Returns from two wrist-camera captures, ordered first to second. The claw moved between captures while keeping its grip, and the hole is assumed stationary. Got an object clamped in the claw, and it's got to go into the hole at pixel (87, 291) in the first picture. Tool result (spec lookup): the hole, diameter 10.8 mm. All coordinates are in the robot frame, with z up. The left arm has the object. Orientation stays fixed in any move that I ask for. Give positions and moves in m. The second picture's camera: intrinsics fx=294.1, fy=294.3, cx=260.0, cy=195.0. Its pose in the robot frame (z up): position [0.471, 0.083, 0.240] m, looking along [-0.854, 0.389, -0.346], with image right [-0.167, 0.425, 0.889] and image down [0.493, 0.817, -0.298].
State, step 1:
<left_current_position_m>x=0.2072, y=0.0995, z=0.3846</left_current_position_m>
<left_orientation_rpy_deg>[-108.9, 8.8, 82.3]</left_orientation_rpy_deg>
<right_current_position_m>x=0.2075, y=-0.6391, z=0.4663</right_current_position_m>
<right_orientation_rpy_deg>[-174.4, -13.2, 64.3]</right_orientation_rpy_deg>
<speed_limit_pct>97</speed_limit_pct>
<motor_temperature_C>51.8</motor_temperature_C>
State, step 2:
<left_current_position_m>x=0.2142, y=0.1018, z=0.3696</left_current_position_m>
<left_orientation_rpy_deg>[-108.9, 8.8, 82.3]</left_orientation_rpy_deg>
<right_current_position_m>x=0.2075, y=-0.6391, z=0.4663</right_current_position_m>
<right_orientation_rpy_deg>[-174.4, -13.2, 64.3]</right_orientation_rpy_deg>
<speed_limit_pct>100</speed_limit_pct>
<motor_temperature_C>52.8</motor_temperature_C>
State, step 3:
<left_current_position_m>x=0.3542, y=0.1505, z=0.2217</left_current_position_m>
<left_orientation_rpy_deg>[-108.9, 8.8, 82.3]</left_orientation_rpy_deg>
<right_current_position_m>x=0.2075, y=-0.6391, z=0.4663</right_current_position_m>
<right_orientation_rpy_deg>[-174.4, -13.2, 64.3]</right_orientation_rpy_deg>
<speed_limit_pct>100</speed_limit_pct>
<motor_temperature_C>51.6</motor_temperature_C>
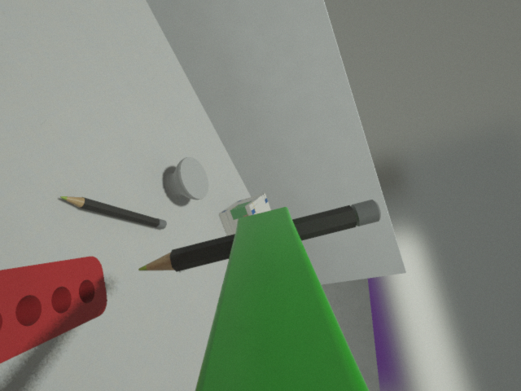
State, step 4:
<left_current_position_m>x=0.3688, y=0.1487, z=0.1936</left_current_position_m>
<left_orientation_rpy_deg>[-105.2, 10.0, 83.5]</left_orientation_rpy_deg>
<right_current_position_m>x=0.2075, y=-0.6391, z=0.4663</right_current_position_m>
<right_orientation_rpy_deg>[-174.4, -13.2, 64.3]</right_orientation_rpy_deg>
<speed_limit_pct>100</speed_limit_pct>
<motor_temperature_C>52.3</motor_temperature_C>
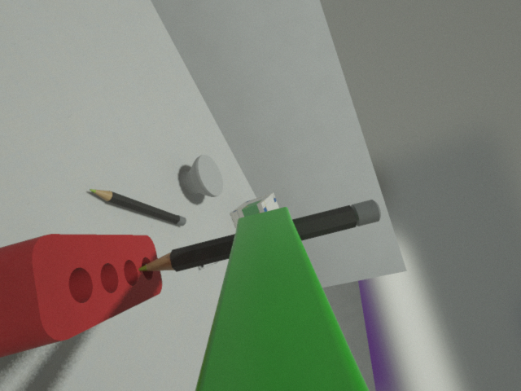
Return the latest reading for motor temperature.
52.3 C

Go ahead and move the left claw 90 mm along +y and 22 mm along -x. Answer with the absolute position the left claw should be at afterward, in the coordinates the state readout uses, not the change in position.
x=0.3468, y=0.2387, z=0.1936
